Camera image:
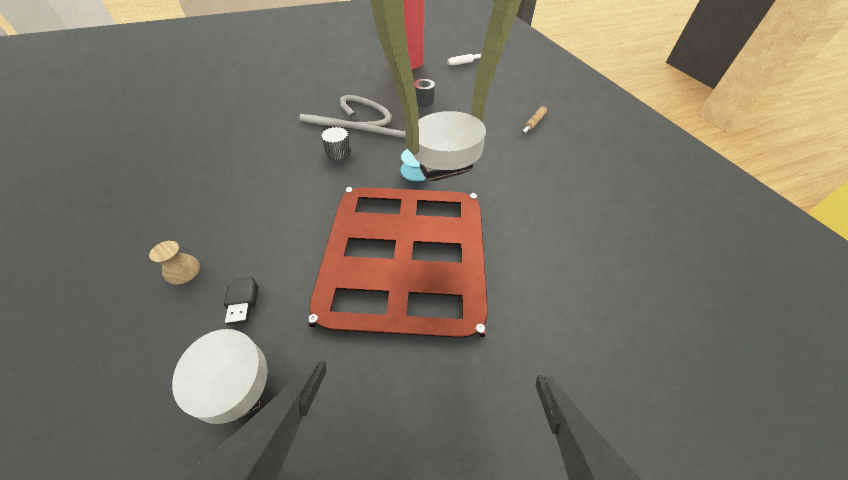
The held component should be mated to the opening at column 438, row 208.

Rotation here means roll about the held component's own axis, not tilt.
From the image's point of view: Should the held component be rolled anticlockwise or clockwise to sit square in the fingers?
anticlockwise

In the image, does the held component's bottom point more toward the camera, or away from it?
away
